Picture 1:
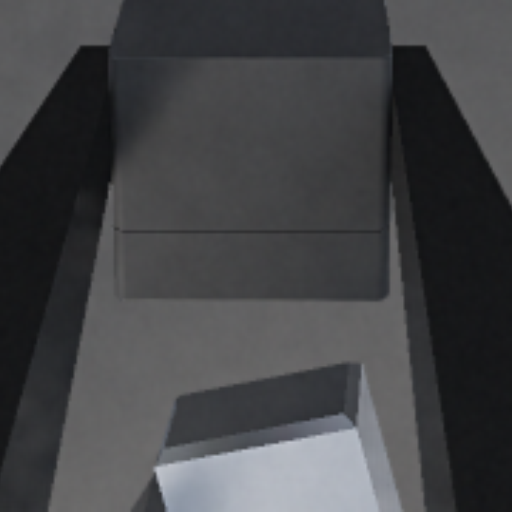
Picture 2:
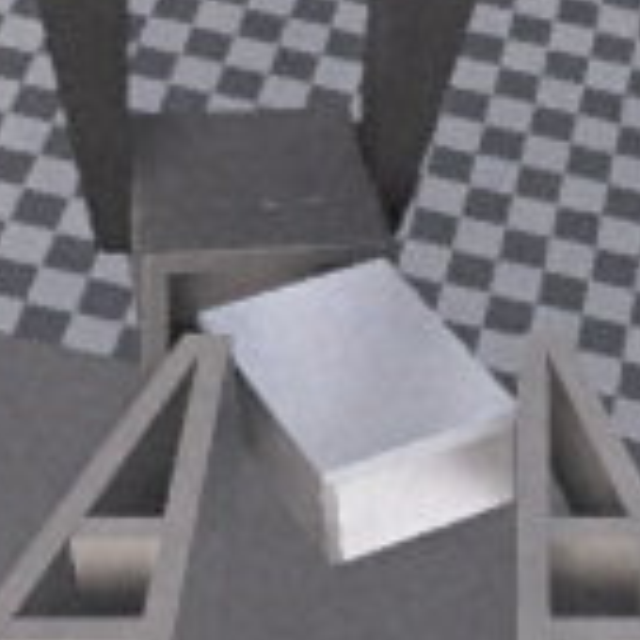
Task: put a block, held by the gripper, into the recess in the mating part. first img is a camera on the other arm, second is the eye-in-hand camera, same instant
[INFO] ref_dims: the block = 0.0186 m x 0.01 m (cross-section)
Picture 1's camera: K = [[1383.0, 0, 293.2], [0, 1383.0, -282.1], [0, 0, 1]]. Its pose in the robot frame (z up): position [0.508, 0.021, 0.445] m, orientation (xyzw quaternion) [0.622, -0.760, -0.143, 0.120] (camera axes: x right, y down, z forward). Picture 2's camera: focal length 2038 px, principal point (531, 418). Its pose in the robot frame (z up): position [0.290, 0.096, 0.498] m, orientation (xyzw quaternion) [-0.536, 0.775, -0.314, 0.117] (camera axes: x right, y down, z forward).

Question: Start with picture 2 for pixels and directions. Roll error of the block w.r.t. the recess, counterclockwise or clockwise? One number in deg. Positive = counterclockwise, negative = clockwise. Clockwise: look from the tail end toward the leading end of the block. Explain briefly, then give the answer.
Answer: Across its leading end, its midline runs from (210, 349) to (372, 299)
Matched to the recess, that would run from (210, 343) to (373, 305)
So it's rolled about 5° counterclockwise
Answer: 5
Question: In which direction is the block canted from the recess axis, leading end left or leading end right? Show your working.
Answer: Leading end at (293, 323)
20 mm back along its center line: (385, 438)
If it were straight, that would be at (327, 471)
The difference has a component of 63.5 px right
At about 11.42 px/mm, that's 63.5 / 11.42 = 5.6 mm
Its tail end leans asin(5.6 / 20) = 16° that way, so its leading end points left
Answer: Left
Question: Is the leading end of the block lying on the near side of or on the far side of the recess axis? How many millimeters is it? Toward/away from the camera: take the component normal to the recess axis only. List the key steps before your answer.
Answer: Picture 2: leading end at (293, 323), recess at (268, 312)
Picture 1: leading end at (258, 404), recess at (254, 251)
Let g be the gap along the axis, d the offset away from picture 2's camera, and s the offset to the right in picture 2
s ≈ 2.1 mm
In picture 2 it looks 1.5 mm out along the axis: 0.66 g + 0.75 d - 0.01 s = 1.5
In picture 1 it looks 13.1 mm out along the axis: 0.84 g - 0.53 d + 0.13 s = 13.1
Solving: g = 10.6 mm, d = -7.3 mm
Answer: Near side, 7.3 mm
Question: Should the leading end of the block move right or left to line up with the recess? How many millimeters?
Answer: Left, 2.1 mm
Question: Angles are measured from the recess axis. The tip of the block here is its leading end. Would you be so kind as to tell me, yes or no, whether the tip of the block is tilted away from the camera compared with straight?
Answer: Yes
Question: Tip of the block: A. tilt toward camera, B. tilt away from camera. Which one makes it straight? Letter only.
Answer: A
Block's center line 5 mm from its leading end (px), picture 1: (272, 454)
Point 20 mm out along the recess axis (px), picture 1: (255, 432)
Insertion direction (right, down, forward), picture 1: [0.00, -0.98, -0.21]
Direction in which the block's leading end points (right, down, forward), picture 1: [-0.26, -0.96, -0.08]
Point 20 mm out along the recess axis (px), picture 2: (299, 449)
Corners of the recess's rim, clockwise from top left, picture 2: (166, 273), (371, 261), (364, 349), (167, 363)
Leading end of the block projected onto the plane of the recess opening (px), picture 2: (276, 253)
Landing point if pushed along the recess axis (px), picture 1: (257, 300)
